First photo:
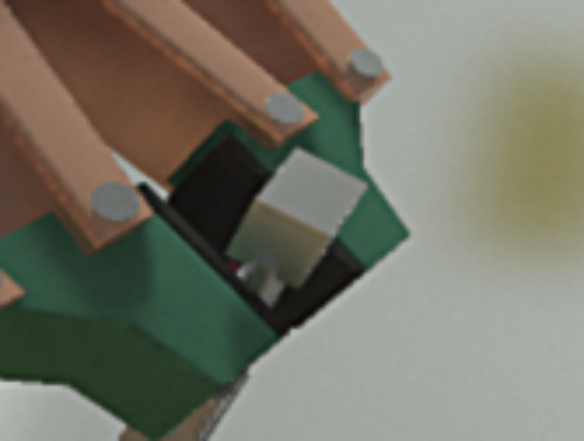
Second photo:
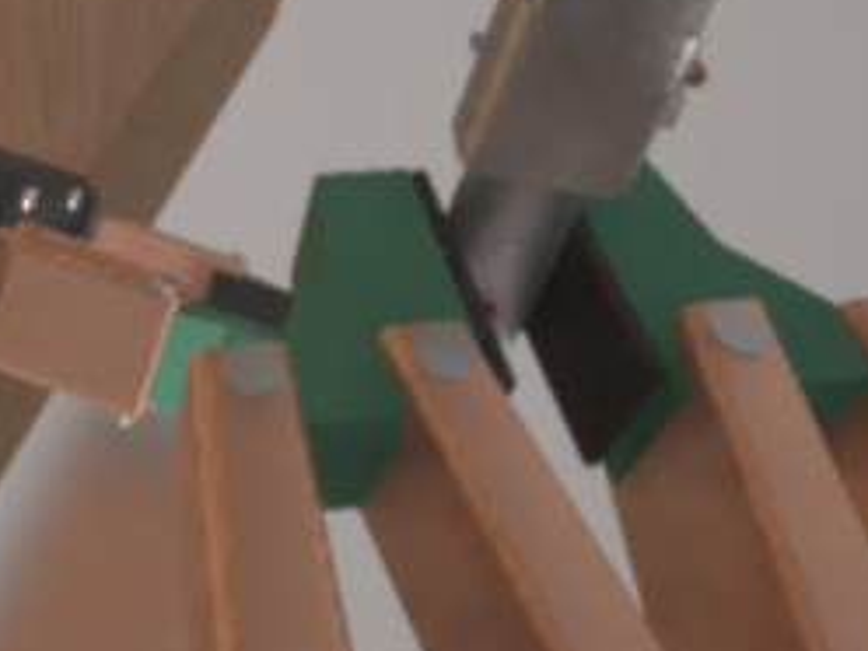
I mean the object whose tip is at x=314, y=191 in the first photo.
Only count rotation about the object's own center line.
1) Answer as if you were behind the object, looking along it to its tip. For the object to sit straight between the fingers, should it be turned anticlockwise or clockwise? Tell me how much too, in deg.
16° anticlockwise

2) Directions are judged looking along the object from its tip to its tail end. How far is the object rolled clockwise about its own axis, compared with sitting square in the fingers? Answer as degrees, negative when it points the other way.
-16
